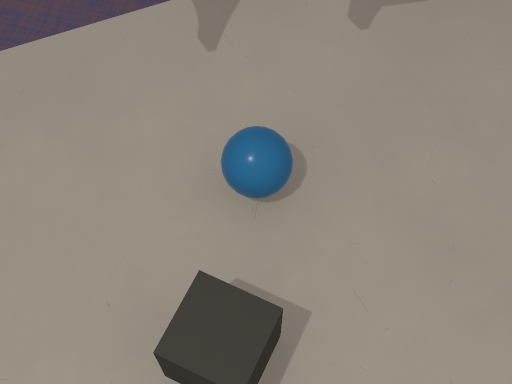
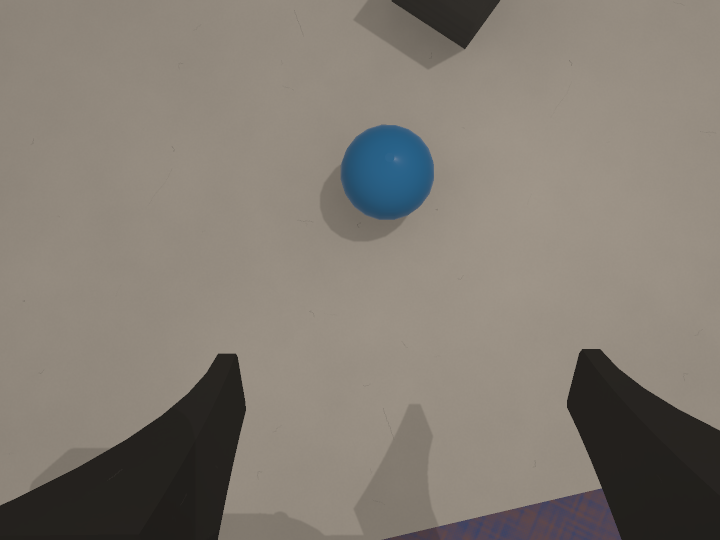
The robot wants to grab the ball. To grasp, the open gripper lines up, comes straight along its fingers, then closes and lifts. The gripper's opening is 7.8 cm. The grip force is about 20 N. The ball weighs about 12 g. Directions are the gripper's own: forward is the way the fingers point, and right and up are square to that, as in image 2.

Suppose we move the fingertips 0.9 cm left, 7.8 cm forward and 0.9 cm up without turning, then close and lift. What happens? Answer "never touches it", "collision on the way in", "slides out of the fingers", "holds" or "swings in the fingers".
slides out of the fingers

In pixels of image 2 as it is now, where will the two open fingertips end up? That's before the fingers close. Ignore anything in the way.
(258, 216) and (470, 214)

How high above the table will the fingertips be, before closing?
1.2 cm

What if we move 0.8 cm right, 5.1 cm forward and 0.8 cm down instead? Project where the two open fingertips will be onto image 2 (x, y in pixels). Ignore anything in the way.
(299, 293) and (532, 290)

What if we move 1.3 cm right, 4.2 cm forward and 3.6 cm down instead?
(316, 376) and (541, 373)

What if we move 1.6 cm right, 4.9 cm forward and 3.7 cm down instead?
(329, 367) and (545, 364)

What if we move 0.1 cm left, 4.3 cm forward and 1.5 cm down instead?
(273, 327) and (512, 324)

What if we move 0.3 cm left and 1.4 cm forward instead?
(243, 344) and (542, 341)

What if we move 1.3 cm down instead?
(248, 422) and (562, 418)

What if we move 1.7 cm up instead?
(232, 321) and (587, 316)

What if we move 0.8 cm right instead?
(277, 380) and (609, 376)
